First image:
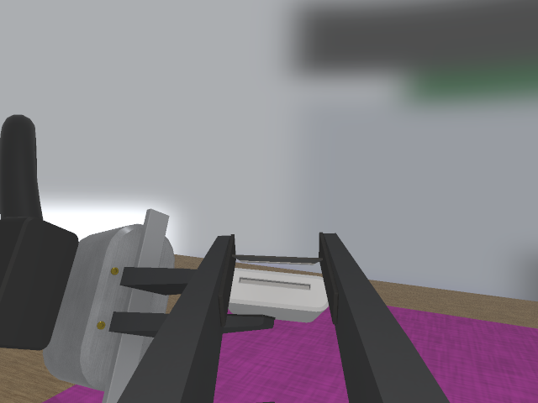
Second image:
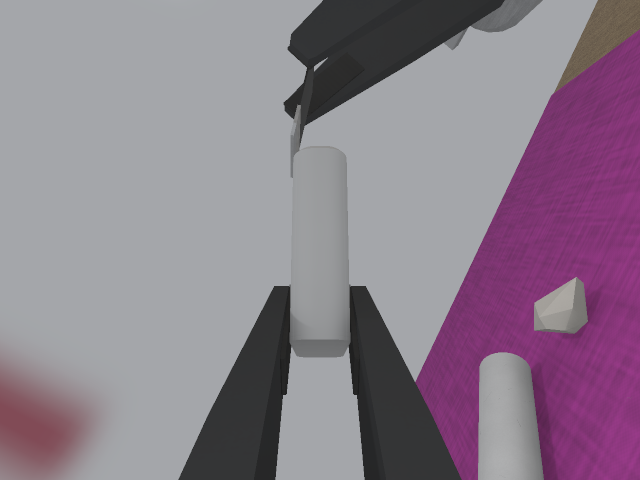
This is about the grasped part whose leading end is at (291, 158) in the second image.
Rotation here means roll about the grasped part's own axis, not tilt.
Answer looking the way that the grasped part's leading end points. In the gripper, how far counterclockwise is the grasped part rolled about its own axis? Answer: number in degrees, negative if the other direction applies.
-3

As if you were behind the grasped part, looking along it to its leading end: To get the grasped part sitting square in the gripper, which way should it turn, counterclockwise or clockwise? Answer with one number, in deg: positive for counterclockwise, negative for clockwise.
3
